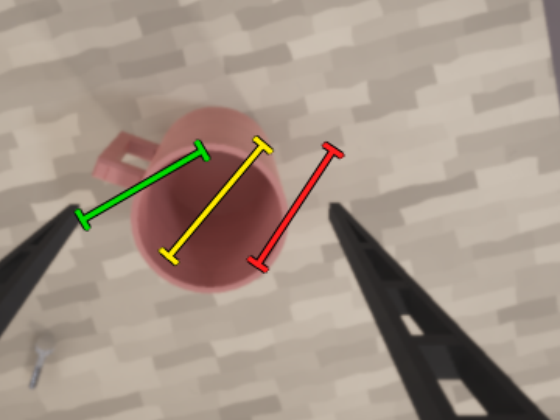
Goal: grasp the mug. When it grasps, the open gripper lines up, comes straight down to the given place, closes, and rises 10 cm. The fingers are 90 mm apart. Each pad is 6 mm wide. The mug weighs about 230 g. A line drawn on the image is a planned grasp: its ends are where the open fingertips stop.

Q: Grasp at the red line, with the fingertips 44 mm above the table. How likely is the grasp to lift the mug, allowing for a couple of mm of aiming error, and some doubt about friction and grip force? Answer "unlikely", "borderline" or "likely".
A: unlikely
